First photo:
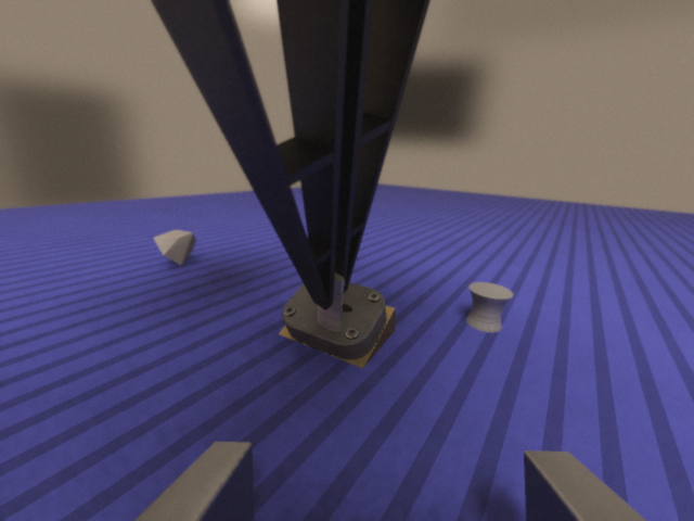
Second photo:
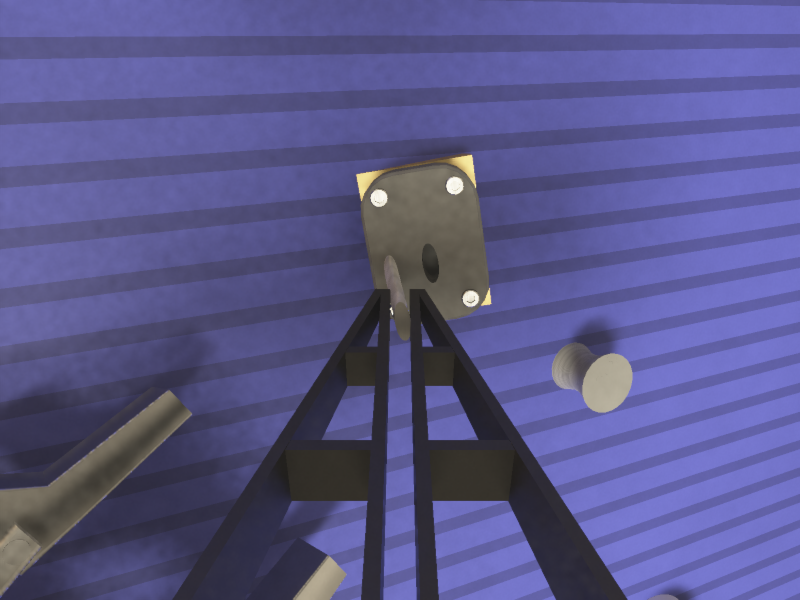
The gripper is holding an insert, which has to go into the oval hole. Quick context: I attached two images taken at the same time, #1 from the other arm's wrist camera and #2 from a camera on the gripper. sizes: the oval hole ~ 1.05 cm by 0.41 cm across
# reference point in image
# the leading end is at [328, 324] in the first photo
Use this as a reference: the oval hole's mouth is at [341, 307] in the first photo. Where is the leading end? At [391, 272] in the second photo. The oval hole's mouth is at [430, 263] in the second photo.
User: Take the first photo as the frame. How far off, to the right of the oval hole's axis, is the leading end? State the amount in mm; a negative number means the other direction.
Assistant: -7

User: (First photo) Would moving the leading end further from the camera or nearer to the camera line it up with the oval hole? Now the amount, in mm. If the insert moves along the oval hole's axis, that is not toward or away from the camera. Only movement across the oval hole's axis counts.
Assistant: Further, 8 mm

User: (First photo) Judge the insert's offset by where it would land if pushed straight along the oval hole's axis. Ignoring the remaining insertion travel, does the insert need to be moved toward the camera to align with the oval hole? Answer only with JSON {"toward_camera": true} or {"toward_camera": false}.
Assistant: {"toward_camera": false}

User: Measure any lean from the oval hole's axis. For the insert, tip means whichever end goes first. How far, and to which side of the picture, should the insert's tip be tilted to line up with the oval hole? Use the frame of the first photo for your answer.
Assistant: 13° to the right

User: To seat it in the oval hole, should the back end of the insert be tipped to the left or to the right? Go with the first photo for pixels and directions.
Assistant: left

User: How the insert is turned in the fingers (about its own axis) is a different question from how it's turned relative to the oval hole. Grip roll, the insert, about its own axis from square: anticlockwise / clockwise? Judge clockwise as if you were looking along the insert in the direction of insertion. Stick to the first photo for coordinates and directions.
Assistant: Anticlockwise
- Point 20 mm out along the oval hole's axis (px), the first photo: [331, 270]
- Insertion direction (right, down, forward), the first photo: [0.17, 0.76, 0.63]
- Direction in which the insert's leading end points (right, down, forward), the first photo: [-0.07, 0.77, 0.64]
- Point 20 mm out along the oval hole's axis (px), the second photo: [431, 283]
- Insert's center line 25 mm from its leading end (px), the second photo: [402, 320]
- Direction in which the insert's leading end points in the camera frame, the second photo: [-0.11, -0.45, 0.88]
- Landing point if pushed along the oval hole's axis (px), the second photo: [391, 271]
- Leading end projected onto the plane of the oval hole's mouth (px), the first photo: [329, 326]
